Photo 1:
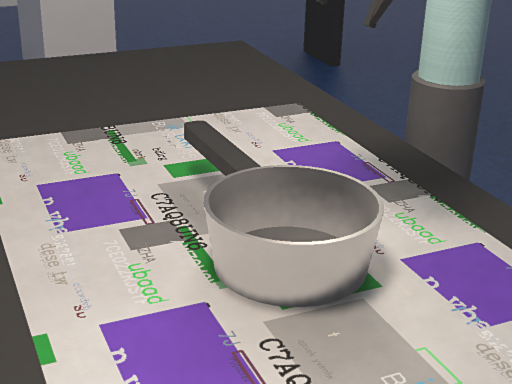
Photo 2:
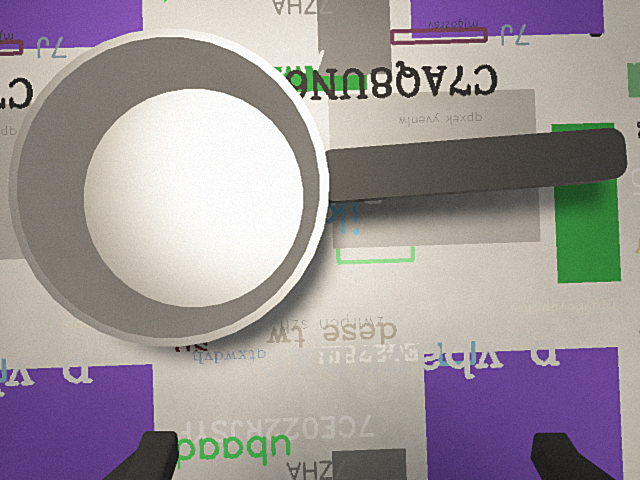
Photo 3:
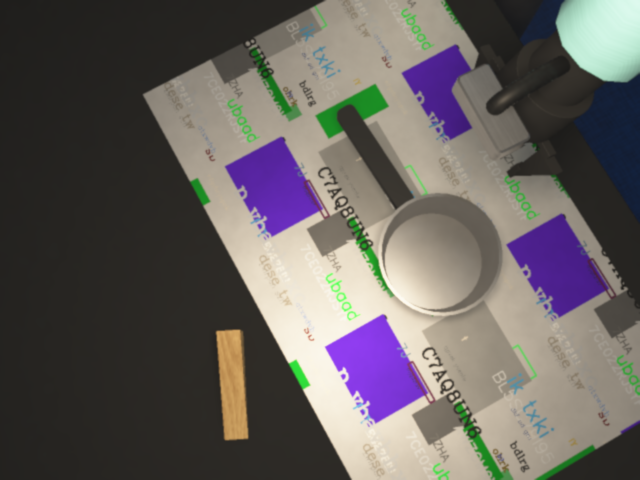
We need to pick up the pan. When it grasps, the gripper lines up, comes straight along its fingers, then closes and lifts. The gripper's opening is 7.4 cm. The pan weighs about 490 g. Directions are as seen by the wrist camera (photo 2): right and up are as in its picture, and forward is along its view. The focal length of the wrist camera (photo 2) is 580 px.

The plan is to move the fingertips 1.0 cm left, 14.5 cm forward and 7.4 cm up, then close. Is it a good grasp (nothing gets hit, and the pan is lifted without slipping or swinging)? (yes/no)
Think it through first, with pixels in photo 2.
Open fingertips: (234, 170) and (395, 172)
Their height above the table: 2.9 cm
Way in: a finger hits the pan at (416, 192).
Answer: no
